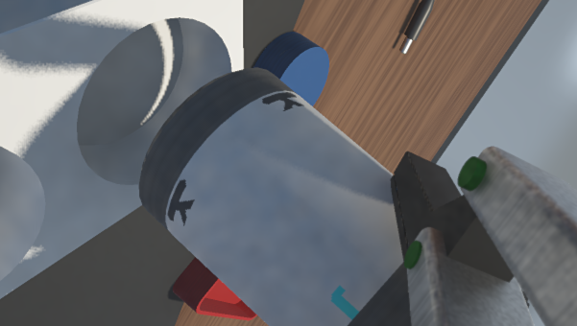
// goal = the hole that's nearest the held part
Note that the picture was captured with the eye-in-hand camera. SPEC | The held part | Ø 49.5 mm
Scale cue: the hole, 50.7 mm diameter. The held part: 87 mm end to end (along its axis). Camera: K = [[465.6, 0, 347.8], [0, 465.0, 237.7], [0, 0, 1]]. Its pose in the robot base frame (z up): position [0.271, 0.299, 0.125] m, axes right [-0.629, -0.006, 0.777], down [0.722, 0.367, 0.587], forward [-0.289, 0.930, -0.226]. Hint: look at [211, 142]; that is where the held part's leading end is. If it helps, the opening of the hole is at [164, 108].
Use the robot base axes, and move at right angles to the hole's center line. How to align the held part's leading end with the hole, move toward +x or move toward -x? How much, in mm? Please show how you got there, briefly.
Move toward the bottom of the picture ≈ 0.4 mm, along [0.96, 0.28, 0.00]
Move further from the camera ≈ -1.5 mm, along [-0.28, 0.96, 0.00]
x: 0.4 × 0.96 + -1.5 × -0.28 = 0.8 mm
So: +x, 0.8 mm
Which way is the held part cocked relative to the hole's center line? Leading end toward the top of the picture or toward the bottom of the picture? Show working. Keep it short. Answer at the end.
Leading end at [211, 142]
50 mm back along its center line: [348, 264]
If it were straight, that would be at [355, 251]
The difference has a component of 14.6 px toward the bottom of the picture
At about 3.96 px/mm, that's 14.6 / 3.96 = 3.7 mm
Its tail end leans asin(3.7 / 50) = 4° that way, so its leading end points toward the top of the picture
So: up
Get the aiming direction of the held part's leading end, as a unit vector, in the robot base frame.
[-0.04, -0.11, -0.99]
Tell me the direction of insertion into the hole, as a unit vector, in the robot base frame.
[0.00, 0.00, -1.00]
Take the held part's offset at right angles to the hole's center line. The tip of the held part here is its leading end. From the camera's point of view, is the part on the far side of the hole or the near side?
The far side
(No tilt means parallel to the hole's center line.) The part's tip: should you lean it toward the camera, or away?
away
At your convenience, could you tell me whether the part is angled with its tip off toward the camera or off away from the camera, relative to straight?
Toward
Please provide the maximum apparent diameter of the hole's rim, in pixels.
186 px
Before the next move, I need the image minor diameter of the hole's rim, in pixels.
131 px
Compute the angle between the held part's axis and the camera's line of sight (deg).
63°
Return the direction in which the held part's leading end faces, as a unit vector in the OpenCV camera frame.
[-0.74, -0.66, 0.13]
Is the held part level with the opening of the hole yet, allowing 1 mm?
no
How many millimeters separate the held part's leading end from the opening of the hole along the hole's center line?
17.0 mm
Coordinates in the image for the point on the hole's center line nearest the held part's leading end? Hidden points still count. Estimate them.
[208, 141]
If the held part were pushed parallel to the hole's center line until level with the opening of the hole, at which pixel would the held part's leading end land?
[168, 109]
